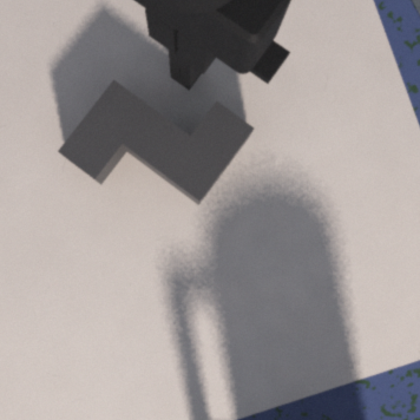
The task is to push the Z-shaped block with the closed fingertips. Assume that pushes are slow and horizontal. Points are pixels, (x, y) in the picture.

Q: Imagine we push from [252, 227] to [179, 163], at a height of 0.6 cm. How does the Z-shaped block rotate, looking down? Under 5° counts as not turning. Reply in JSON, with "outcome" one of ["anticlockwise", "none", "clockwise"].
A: {"outcome": "none"}
